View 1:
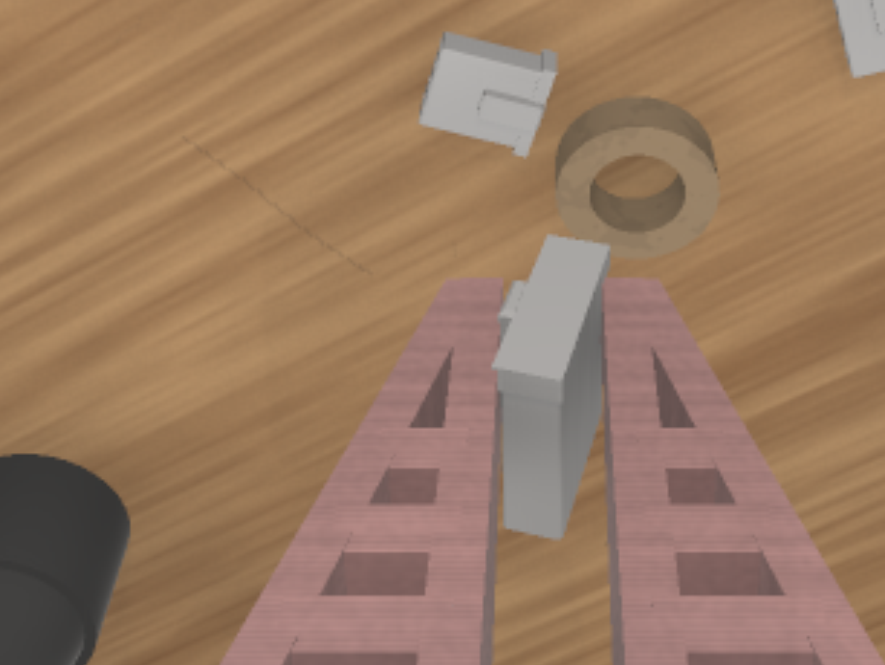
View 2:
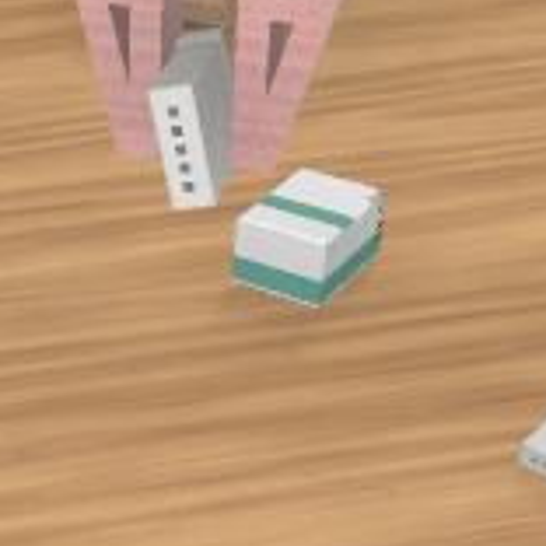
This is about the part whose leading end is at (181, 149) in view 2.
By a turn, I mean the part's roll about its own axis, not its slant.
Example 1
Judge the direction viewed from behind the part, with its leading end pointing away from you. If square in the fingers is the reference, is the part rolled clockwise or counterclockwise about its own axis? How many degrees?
15° clockwise
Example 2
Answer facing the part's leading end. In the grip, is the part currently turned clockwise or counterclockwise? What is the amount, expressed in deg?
15° counterclockwise
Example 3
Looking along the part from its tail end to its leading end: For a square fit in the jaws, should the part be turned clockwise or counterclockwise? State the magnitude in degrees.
15° counterclockwise
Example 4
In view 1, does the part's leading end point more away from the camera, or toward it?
Away
